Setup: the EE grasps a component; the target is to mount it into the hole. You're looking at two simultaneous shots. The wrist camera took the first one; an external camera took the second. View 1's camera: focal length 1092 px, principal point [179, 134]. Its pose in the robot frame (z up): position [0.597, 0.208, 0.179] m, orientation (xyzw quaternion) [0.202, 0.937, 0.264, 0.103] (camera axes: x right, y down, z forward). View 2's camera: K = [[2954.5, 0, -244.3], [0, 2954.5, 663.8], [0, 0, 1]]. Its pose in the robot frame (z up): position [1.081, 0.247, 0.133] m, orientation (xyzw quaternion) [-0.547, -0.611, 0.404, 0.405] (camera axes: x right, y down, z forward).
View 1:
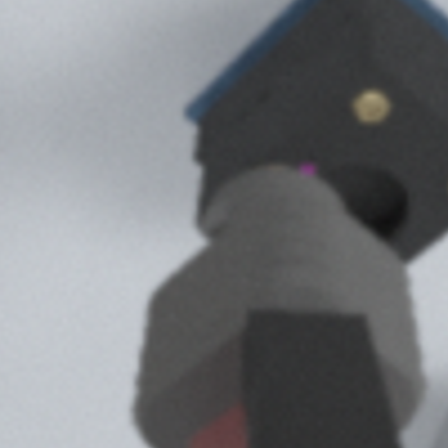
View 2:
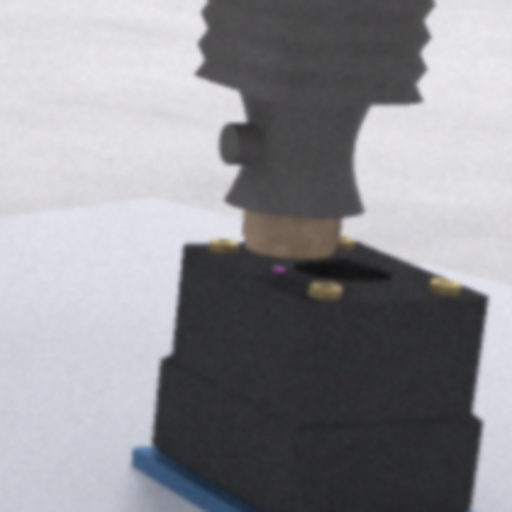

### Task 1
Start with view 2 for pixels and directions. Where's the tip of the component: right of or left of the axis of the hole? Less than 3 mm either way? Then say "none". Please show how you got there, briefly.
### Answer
Tip at [289, 249], hole at [342, 269]
Gap along the axis ≈ 4.6 mm
Pushed straight in, it lands at [285, 279]
Its miss has a component of 55.6 px left
Scale that way ≈ 6.66 px/mm
Offset = 55.6 / 6.66 = 8.3 mm
=> Left
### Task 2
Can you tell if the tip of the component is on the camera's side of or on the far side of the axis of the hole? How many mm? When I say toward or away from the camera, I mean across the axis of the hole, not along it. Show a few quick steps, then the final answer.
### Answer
View 2: tip at [289, 249], hole at [342, 269]
View 1: tip at [276, 200], hole at [358, 209]
Let g be the gap along the axis, d the offset away from view 2's camera, and s the offset to the right in view 2
s ≈ -8.3 mm
In view 2 it looks 2.2 mm out along the axis: 0.98 g + 0.2 d = 2.2
In view 1 it looks -12.4 mm across the axis (right is positive): 0.99 d + 0.17 s = -12.4
Solving: g = 4.5 mm, d = -11.1 mm
=> Camera's side, 11.1 mm
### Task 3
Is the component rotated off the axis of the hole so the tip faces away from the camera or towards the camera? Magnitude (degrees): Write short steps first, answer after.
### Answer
If it were straight, the component would be seen about 78° from end-on
It's seen about 79° from end-on
Its back end leans 79 - 78 = 1° away from the camera, so its tip points towards the camera
=> Towards, 1°
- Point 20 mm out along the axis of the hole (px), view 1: [365, 292]
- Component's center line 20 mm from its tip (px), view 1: [275, 283]
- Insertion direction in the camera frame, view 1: [0.09, -0.54, 0.84]
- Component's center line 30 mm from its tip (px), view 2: [311, 47]
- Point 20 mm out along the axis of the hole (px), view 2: [359, 139]
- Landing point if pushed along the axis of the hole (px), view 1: [276, 183]
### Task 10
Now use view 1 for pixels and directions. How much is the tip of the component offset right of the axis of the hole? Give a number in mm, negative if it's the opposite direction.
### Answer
-12.7
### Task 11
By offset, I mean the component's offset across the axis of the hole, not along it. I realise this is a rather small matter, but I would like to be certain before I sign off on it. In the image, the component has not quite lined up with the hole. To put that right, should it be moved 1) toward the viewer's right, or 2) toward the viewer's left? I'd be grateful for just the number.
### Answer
1
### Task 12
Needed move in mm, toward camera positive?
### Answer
-5.6 mm
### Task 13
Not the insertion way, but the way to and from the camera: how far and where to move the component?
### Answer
5.6 mm farther from the camera
